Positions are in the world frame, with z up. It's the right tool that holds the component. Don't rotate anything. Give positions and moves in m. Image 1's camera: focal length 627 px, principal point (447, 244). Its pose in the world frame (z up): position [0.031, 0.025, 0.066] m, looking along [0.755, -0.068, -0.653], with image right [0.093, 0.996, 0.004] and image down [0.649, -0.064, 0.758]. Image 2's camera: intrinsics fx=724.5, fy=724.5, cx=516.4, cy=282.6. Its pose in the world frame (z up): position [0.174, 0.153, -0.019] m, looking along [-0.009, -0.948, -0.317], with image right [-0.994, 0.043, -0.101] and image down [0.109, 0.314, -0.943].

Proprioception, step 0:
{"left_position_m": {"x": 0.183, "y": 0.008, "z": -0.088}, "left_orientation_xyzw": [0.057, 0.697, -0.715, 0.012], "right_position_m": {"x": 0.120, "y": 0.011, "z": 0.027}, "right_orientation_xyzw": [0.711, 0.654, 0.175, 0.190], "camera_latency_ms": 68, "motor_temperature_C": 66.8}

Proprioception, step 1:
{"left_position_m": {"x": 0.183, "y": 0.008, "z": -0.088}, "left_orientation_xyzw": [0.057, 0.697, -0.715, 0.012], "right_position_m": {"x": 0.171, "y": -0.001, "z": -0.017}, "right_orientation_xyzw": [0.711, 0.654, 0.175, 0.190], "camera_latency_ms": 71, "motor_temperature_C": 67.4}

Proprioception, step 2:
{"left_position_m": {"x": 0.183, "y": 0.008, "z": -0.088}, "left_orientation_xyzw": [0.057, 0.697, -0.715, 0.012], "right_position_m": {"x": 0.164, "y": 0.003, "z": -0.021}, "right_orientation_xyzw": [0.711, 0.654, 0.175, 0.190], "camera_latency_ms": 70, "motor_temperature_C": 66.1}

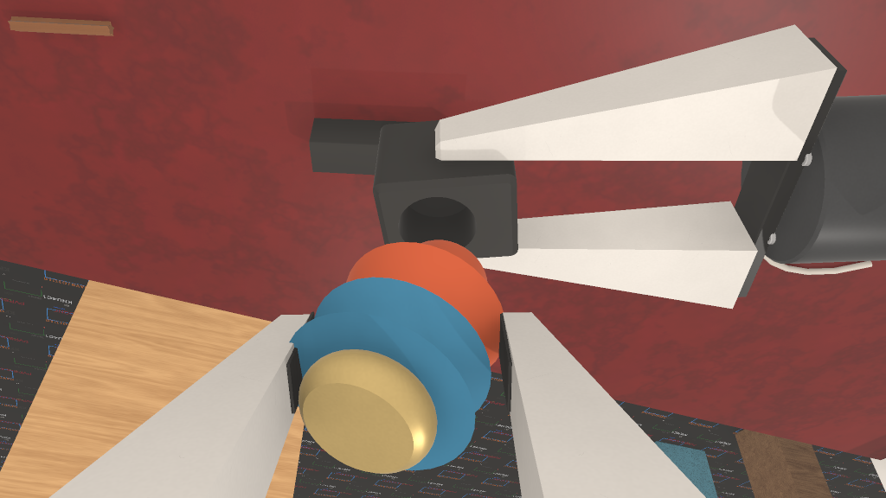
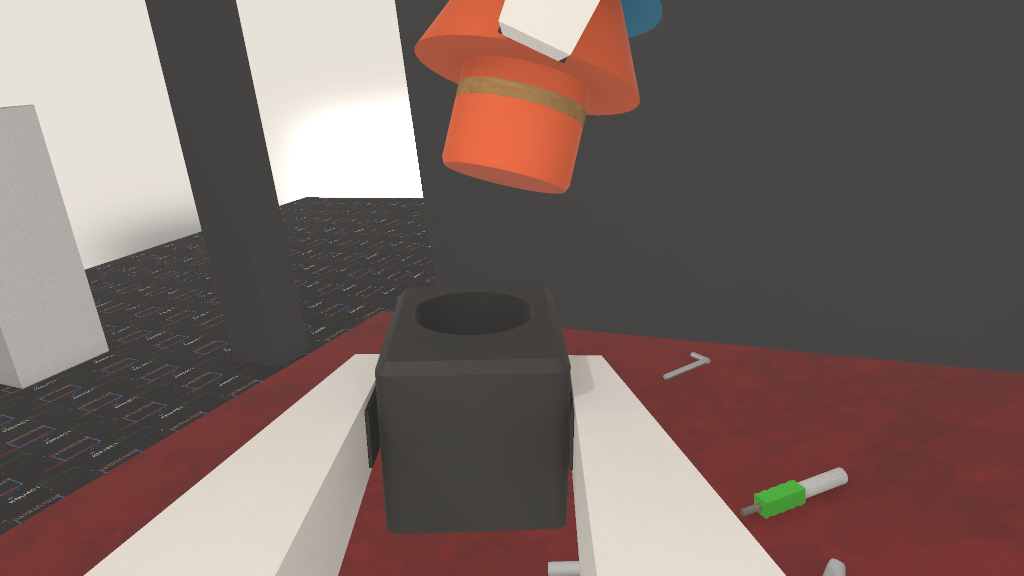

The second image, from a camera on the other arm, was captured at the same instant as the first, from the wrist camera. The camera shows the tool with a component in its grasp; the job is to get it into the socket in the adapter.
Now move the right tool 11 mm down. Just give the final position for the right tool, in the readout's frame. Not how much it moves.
{"x": 0.164, "y": 0.003, "z": -0.032}

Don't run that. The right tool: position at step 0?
{"x": 0.120, "y": 0.011, "z": 0.027}
